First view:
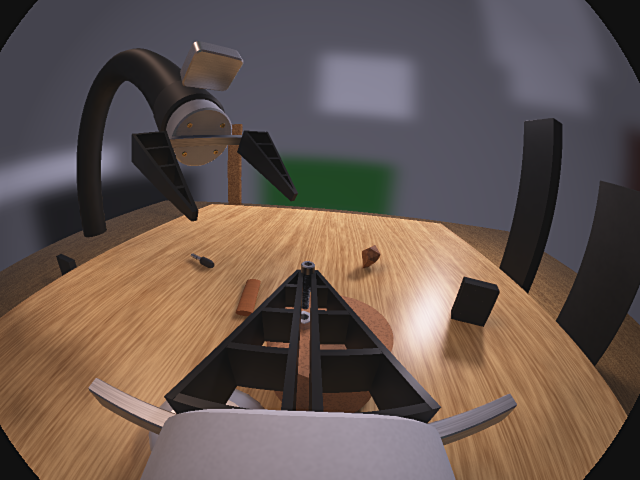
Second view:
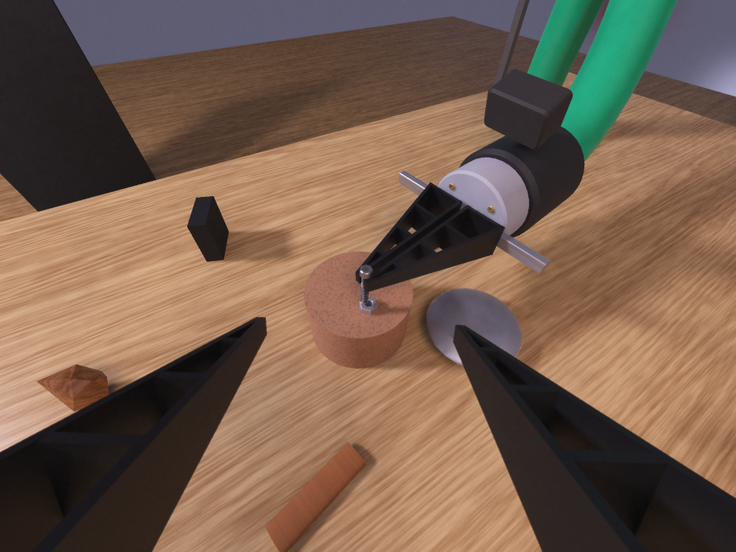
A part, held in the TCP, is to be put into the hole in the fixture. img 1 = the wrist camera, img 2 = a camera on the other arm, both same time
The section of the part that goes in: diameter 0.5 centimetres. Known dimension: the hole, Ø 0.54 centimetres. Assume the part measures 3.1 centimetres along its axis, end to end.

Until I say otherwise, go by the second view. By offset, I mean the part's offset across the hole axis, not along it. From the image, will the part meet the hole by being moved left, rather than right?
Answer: No
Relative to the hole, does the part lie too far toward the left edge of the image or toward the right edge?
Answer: It lies too far toward the left edge.
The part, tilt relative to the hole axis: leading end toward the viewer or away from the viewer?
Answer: Toward
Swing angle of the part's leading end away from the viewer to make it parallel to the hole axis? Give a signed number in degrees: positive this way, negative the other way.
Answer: 3
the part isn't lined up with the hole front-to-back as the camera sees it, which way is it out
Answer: forward, toward the camera
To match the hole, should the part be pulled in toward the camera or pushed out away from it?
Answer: Pushed out
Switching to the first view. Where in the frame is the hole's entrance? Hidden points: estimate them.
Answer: [304, 316]
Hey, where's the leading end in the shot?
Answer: [304, 307]
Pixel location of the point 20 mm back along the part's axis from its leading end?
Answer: [306, 280]
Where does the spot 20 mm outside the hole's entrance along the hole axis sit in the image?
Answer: [305, 289]
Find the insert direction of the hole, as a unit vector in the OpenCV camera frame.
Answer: [-0.05, 0.94, 0.34]
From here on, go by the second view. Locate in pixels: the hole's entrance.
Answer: [368, 303]
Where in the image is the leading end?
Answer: [364, 301]
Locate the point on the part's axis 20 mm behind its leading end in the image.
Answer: [365, 281]
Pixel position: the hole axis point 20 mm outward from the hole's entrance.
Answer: [369, 284]
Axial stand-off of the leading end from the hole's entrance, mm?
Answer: 4.7 mm
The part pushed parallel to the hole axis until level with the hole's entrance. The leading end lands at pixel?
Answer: [364, 305]
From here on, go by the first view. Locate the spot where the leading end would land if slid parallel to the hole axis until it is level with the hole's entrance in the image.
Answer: [304, 313]
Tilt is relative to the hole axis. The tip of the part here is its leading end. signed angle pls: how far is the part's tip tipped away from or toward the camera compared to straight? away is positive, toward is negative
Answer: +3°
